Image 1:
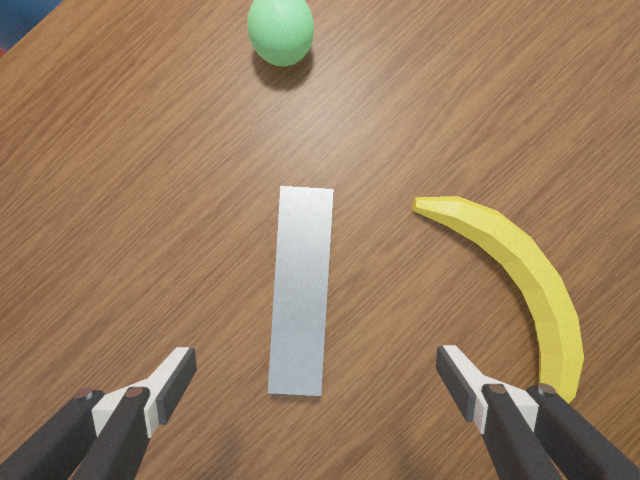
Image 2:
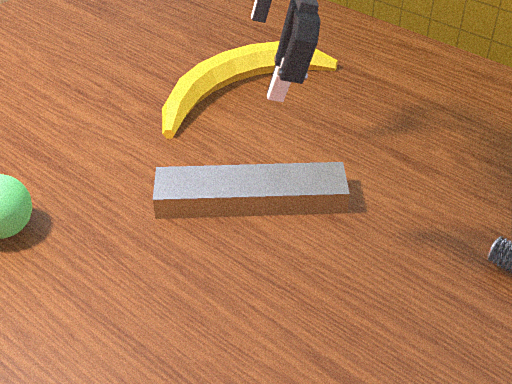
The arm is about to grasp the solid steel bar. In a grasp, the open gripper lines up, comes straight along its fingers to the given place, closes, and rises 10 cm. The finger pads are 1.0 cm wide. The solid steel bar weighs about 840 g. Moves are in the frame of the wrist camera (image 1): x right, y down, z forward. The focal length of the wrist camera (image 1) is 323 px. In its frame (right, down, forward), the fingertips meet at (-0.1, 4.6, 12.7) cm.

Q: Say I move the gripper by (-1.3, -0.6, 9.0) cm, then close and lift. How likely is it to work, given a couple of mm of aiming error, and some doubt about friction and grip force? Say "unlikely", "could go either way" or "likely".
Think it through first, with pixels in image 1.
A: Open fingertips: (228, 300) and (368, 299)
Their height above the table: 3.0 cm
Way in: clear.
Between the pads: nothing. They close 1.0 cm short of it.
Answer: unlikely
